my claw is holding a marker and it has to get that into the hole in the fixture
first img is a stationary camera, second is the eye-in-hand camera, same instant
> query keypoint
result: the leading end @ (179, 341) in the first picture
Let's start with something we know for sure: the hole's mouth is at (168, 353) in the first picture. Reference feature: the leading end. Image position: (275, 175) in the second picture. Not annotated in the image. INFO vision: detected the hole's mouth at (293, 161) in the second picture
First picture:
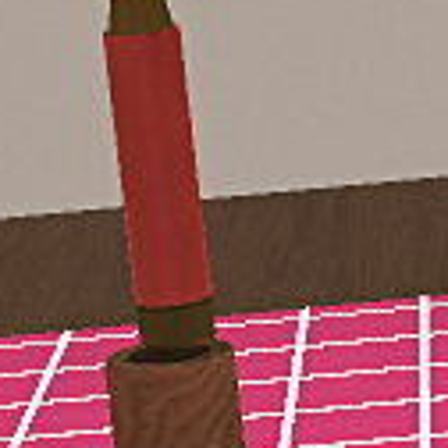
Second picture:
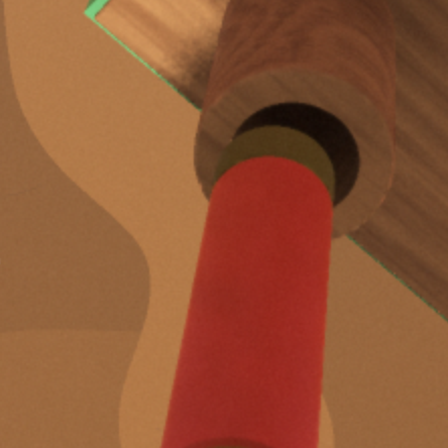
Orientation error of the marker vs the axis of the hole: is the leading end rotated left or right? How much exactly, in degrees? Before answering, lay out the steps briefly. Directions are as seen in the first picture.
Leading end at (179, 341)
50 mm back along its center line: (147, 83)
If it were straight, that would be at (148, 83)
The difference has a component of 1.2 px left
At about 5.38 px/mm, that's 1.2 / 5.38 = 0.2 mm
Its tail end leans asin(0.2 / 50) = 0° that way
=> 0°
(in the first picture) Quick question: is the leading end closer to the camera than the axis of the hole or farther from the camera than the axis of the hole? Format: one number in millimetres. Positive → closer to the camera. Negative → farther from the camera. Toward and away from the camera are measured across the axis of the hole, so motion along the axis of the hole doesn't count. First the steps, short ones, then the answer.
The first picture: leading end at (179, 341), hole at (168, 353)
The second picture: leading end at (275, 175), hole at (293, 161)
Let g be the gap along the axis, d the offset away from the first picture's camera, and s the offset to the right in the first picture
s ≈ 2.2 mm
In the first picture it looks 2.0 mm out along the axis: 0.97 g + 0.23 d = 2.0
In the second picture it looks -2.0 mm across the axis (right is positive): 0.65 d - 0.76 s = -2.0
Solving: g = 2.2 mm, d = -0.5 mm
=> 0.5
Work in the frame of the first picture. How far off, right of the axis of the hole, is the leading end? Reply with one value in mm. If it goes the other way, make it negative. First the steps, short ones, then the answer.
Leading end at (179, 341), hole at (168, 353)
Gap along the axis ≈ 2.2 mm
Pushed straight in, it lands at (180, 352)
Its miss has a component of 11.6 px right
Scale that way ≈ 5.28 px/mm
Offset = 11.6 / 5.28 = 2.2 mm
=> 2.2
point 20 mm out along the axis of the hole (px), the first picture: (156, 251)
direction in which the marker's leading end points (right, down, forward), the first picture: [0.09, 0.97, 0.21]
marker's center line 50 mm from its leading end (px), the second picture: (242, 429)
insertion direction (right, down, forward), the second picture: [0.09, -0.54, 0.83]
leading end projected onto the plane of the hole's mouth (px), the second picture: (276, 167)
